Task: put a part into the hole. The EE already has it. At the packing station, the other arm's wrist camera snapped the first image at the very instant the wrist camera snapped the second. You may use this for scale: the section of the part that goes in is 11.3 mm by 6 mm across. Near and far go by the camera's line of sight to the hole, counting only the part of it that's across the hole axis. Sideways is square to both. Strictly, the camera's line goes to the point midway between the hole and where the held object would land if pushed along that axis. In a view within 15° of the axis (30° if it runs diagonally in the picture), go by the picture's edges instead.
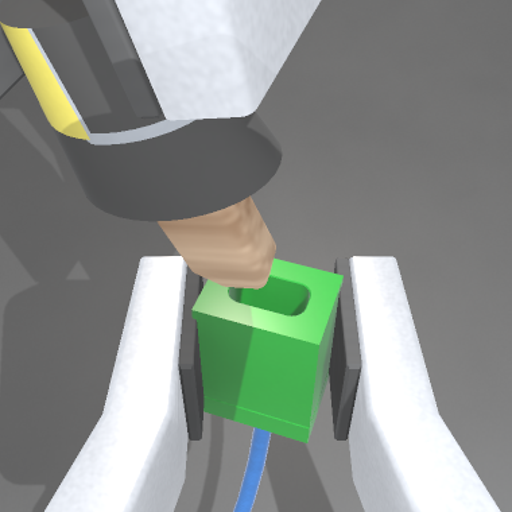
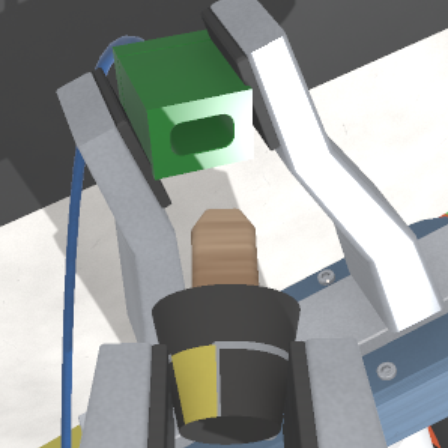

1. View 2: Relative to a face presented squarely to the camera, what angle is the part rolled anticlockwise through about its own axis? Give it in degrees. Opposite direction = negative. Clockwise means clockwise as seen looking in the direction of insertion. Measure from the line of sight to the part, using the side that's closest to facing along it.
-1
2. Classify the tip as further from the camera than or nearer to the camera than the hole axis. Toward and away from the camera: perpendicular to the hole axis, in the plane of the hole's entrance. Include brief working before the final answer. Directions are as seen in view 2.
View 2: tip at [222, 215], hole at [202, 135]
View 1: tip at [244, 276], hole at [269, 292]
Let g be the gap along the axis, d the offset away from view 2's camera, and s the offset to the right in view 2
s ≈ -4.2 mm
In view 2 it looks 13.6 mm out along the axis: 0.55 g + 0.83 d + 0.02 s = 13.6
In view 1 it looks 2.0 mm out along the axis: 0.66 g - 0.74 d + 0.09 s = 2.0
Solving: g = 12.7 mm, d = 8.1 mm
Answer: further
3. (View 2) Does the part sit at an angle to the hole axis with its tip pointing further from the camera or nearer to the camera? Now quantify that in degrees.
nearer, 5°
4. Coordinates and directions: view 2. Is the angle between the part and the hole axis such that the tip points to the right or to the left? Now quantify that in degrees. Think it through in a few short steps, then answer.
Tip at [222, 215]
30 mm back along its center line: [227, 357]
If it were straight, that would be at [284, 323]
The difference has a component of 67.3 px to the left
At about 6.38 px/mm, that's 67.3 / 6.38 = 10.5 mm
Its rear end leans asin(10.5 / 30) = 20° that way, so its tip points to the right
Answer: right, 20°
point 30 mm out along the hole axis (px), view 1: [275, 127]
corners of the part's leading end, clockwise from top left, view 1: [225, 263], [272, 266], [264, 289], [217, 286]
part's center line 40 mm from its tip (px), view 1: [86, 21]
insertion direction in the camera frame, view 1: [-0.01, 0.70, 0.71]
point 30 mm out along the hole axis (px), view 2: [259, 227]
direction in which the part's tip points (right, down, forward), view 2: [-0.02, -0.84, 0.54]
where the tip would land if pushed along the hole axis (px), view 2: [201, 179]
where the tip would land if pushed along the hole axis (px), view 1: [244, 336]
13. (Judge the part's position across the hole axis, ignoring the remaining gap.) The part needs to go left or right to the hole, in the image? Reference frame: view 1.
Right
